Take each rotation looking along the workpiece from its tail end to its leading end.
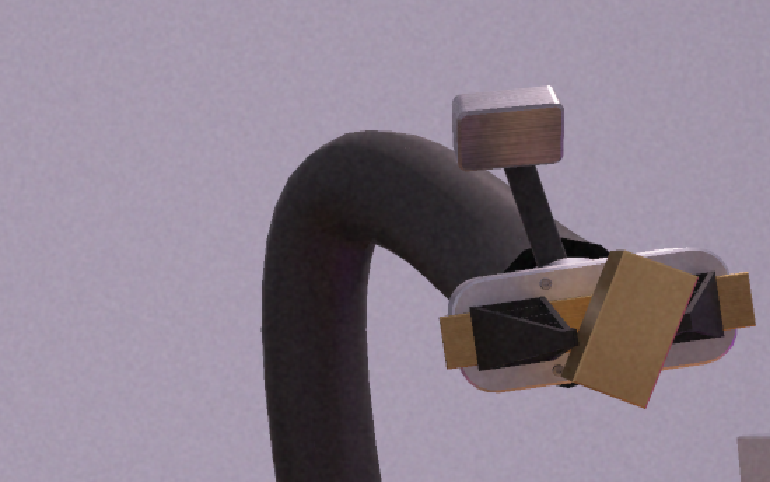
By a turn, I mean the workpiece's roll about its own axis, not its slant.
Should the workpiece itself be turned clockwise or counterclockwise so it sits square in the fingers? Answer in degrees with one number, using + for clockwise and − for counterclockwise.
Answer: 29

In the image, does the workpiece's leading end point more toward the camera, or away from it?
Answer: Toward
